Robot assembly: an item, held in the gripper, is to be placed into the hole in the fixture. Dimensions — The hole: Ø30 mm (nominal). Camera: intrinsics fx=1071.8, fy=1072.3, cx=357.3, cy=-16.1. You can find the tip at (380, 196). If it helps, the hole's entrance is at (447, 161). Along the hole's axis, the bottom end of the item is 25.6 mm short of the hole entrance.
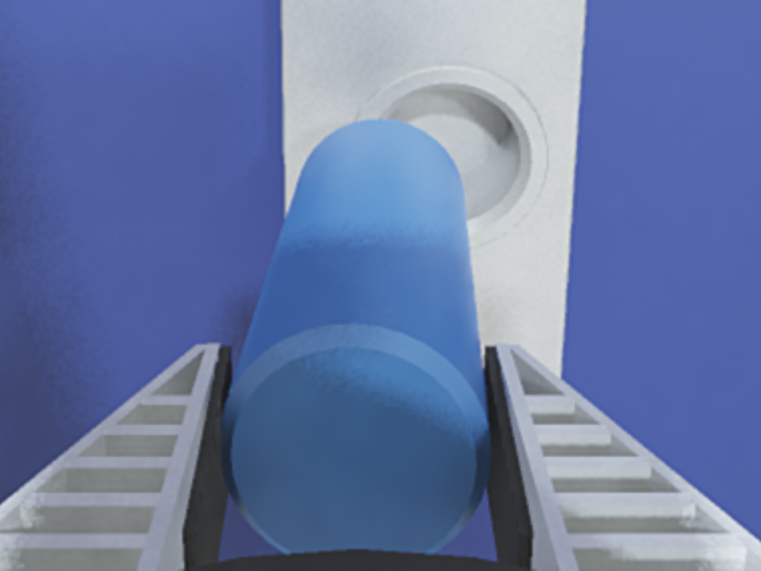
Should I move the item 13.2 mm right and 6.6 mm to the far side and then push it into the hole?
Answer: Not yet. Swing the item's back end 7 degrees to the far side, pivoting on its tip. Then make that move, and slide it straight in.
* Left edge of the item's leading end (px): (307, 200)
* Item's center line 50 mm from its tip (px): (365, 335)
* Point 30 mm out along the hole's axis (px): (458, 237)
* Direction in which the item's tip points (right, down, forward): [0.06, -0.17, 0.98]
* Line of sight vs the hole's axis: 26 degrees
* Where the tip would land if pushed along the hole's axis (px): (379, 136)
